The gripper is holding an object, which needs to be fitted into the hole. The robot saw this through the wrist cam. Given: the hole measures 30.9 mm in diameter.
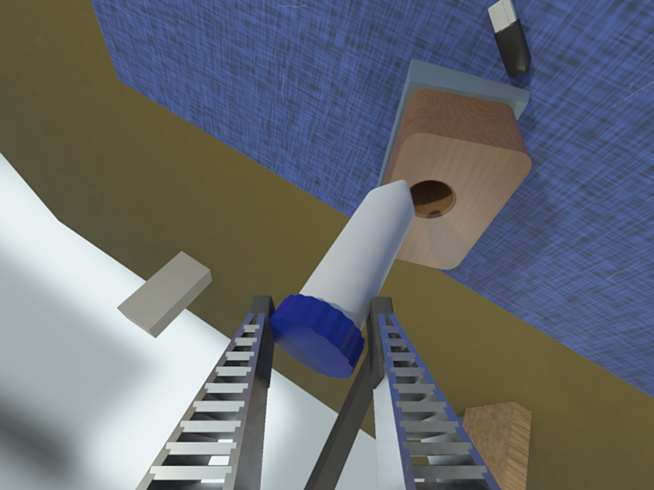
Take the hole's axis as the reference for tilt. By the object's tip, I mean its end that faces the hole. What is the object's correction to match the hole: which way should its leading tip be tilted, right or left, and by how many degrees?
Left, 13 degrees
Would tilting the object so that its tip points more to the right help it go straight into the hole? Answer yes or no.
no
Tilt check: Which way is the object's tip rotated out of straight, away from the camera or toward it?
The tip is rotated 6° away from the camera.
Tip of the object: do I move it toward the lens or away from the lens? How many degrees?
Toward the lens, 6°
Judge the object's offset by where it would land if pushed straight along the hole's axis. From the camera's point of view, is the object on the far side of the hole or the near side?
The near side
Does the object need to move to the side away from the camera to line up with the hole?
Yes
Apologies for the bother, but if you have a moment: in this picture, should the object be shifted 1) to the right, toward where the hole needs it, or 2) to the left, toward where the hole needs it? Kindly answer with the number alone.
1
